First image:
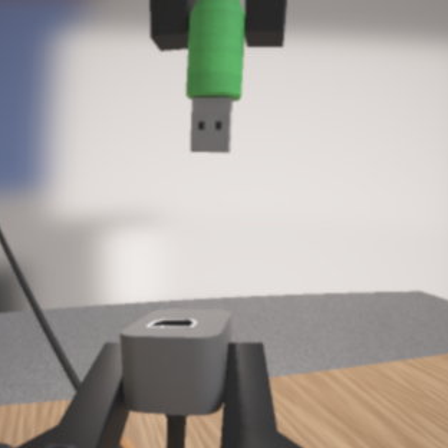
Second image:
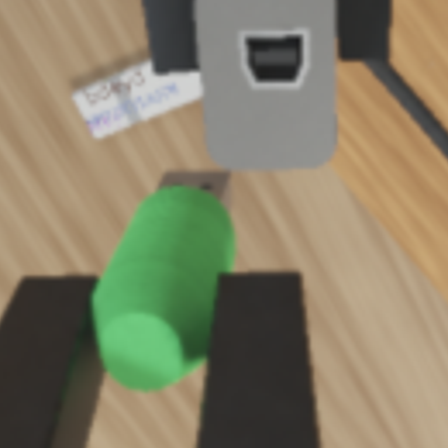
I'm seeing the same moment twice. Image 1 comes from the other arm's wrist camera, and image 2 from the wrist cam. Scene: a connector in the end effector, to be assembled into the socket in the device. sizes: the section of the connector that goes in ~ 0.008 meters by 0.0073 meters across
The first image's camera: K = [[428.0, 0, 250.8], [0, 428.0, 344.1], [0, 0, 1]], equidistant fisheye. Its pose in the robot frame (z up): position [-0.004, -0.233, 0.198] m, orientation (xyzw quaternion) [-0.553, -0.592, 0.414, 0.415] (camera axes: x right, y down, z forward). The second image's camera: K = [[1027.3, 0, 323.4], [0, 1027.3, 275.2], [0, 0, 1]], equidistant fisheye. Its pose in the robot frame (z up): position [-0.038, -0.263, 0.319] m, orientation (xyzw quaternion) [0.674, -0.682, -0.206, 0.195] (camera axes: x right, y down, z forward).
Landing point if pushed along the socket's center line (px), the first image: (209, 323)
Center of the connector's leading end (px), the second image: (200, 198)
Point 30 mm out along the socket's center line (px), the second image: (267, 160)
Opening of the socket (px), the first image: (173, 323)
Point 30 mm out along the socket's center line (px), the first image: (173, 186)
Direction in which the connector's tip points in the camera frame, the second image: [0.04, -0.44, 0.90]
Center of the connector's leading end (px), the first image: (211, 152)
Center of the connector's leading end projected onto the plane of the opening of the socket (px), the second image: (222, 64)
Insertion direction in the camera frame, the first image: [-0.02, 0.97, 0.24]
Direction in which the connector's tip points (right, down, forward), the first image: [-0.05, 0.91, 0.42]
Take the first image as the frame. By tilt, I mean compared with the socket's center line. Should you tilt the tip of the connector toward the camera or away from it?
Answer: toward
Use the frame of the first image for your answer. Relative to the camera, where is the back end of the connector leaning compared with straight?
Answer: Toward the camera
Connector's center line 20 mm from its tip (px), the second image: (172, 270)
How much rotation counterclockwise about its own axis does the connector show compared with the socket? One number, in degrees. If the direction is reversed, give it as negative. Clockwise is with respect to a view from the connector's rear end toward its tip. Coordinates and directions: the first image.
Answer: 0
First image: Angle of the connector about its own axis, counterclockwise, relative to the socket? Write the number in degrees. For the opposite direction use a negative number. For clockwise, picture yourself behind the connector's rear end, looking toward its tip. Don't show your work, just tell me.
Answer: 0
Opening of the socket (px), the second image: (274, 59)
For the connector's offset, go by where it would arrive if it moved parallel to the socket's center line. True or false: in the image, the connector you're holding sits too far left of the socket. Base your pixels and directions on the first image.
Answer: False
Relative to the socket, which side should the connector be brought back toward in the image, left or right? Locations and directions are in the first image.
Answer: Left
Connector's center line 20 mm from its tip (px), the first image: (215, 63)
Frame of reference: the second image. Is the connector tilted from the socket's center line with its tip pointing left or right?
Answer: Right
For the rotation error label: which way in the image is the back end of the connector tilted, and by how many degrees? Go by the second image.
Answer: Left, 4°
